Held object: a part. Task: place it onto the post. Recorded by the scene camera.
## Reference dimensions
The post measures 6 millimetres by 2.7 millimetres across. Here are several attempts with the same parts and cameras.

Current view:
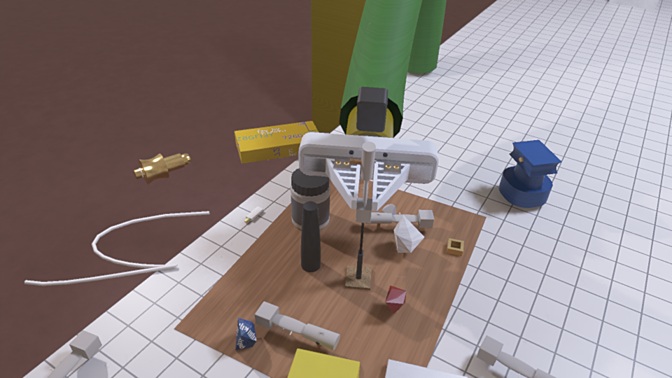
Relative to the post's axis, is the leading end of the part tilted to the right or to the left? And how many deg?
0°

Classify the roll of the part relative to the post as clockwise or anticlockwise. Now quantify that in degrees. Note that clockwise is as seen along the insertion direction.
0°

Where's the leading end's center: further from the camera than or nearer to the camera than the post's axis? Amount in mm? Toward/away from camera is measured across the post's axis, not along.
0.0 mm

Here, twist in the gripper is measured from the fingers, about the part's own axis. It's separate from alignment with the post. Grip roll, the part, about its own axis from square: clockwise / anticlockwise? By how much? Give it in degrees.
0°

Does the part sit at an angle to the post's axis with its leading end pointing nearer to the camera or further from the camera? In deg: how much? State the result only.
0°

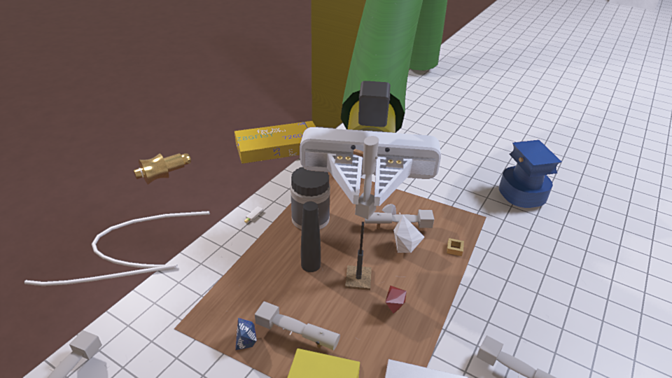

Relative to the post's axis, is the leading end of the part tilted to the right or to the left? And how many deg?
0°

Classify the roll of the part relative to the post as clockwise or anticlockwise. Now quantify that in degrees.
25° clockwise

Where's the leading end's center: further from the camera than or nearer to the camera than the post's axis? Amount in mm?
0.0 mm

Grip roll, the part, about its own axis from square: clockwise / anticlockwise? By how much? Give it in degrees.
25° clockwise

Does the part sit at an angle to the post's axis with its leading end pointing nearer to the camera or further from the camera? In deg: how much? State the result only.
0°

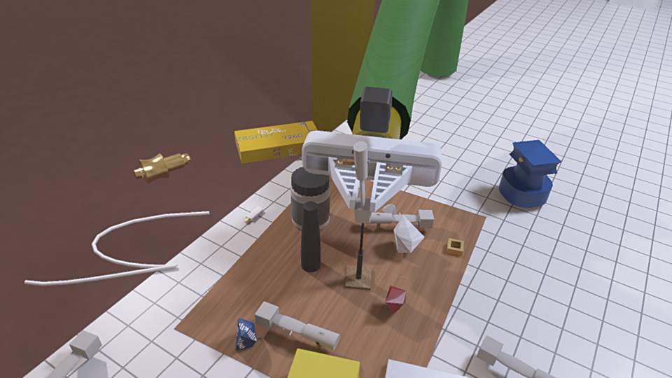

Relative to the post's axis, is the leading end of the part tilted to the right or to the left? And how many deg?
5° right

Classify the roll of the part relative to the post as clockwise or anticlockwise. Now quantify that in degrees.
4° clockwise

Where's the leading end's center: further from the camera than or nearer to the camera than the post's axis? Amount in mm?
1.3 mm nearer

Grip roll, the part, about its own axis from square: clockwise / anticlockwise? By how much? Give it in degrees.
0°

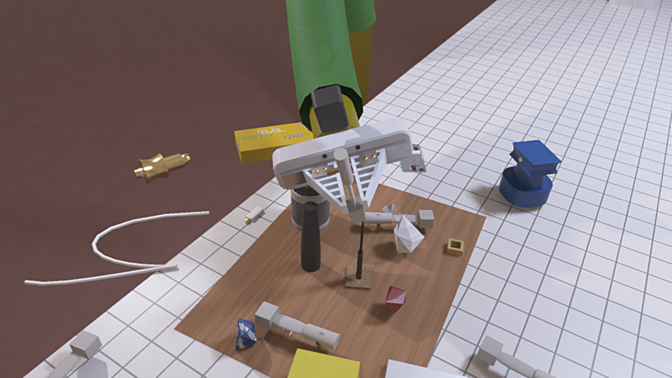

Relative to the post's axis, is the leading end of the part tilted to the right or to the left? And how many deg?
13° right

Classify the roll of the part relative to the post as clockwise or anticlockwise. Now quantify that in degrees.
13° anticlockwise

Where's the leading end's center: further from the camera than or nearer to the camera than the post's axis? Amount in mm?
0.9 mm further

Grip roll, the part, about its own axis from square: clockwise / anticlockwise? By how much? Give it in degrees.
0°

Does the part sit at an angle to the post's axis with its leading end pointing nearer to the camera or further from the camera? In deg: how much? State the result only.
8° further

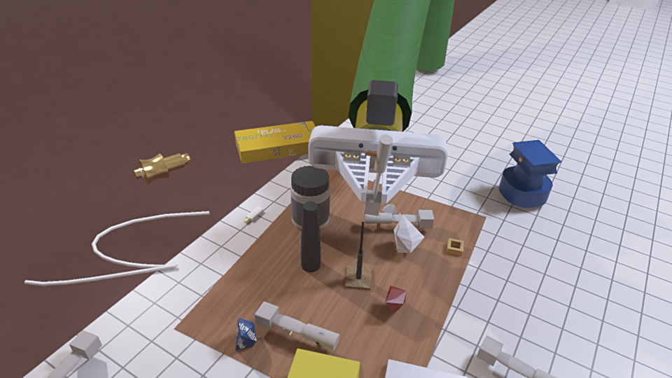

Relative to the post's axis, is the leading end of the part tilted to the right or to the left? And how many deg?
5° left

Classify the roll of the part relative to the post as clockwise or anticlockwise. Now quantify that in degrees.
1° clockwise

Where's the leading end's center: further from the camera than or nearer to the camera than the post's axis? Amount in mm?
7.3 mm further

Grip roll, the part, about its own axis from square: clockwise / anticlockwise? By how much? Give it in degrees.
0°

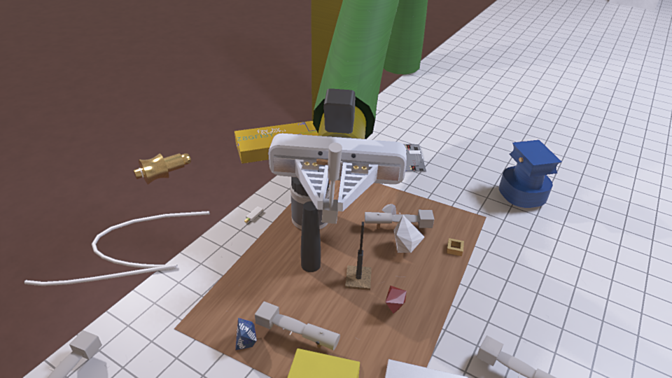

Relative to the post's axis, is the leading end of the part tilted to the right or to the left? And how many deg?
2° left

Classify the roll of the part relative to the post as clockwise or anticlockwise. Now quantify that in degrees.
0°

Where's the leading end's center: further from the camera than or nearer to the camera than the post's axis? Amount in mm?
2.3 mm further

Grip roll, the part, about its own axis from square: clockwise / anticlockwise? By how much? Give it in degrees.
1° anticlockwise

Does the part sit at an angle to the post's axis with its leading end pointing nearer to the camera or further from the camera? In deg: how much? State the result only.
1° nearer

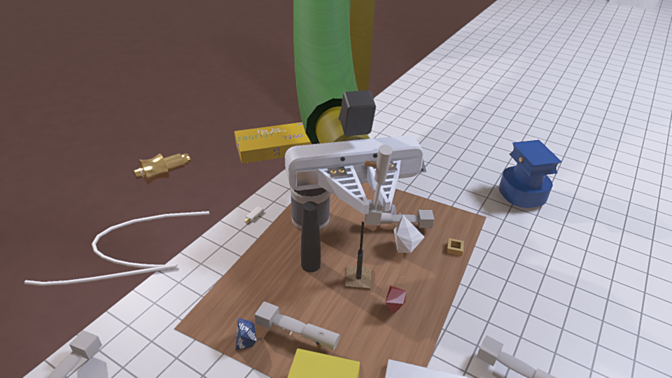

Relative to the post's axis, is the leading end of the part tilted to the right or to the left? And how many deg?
4° left

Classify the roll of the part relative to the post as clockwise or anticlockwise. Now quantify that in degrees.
1° anticlockwise

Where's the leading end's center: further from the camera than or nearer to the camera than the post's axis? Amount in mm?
0.2 mm nearer

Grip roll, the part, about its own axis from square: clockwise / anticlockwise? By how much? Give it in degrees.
17° clockwise

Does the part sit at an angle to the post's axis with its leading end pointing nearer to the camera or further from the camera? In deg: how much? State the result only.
0°

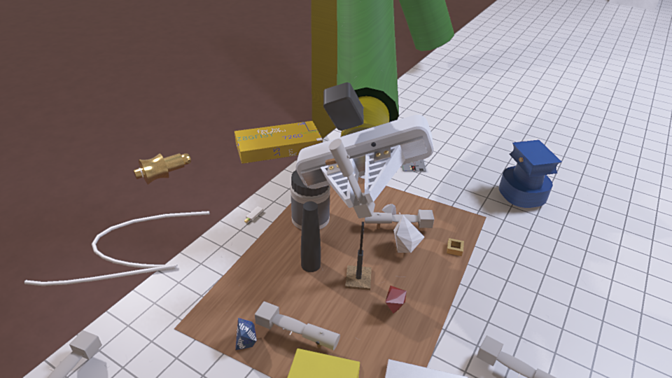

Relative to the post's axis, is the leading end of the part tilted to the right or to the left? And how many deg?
24° right

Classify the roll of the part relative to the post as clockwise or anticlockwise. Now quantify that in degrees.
7° clockwise

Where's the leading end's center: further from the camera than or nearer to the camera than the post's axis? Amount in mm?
0.6 mm further

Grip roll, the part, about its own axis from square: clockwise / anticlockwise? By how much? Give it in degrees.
7° clockwise
